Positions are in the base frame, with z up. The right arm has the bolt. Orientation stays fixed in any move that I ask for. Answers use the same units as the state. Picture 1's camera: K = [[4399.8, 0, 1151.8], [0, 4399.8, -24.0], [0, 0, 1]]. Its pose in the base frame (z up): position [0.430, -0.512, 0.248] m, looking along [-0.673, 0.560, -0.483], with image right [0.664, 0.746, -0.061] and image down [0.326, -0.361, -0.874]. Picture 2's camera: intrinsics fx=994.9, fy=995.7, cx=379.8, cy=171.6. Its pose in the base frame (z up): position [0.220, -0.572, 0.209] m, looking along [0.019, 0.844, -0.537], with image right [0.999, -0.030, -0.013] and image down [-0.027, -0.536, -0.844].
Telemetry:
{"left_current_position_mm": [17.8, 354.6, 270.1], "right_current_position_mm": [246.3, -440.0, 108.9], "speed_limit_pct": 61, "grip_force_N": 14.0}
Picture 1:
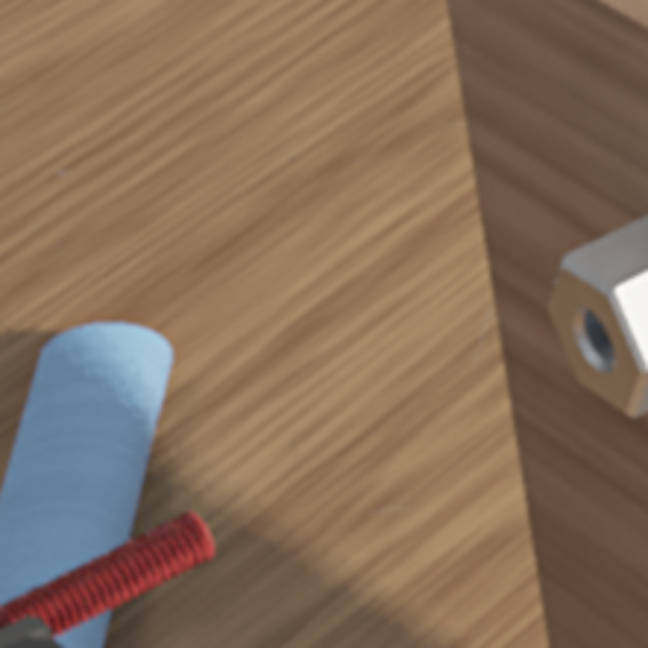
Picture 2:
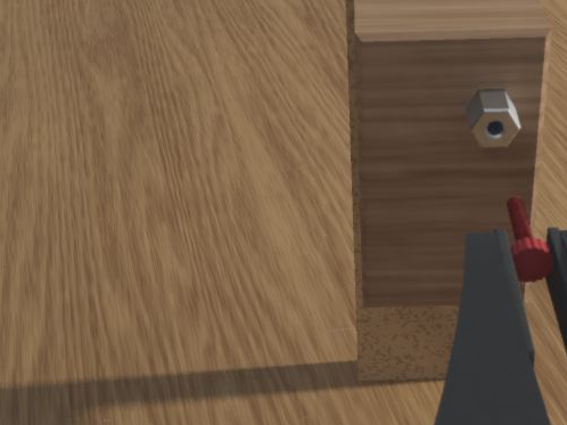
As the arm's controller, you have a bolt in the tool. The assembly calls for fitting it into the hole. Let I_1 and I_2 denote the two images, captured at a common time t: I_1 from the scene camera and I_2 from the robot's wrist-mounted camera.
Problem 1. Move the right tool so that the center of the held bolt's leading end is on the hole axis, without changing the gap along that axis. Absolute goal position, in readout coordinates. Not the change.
[246.3, -440.0, 108.8]
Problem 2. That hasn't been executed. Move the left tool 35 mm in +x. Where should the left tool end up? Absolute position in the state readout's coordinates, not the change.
[52.8, 354.6, 270.1]
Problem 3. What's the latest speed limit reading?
61%
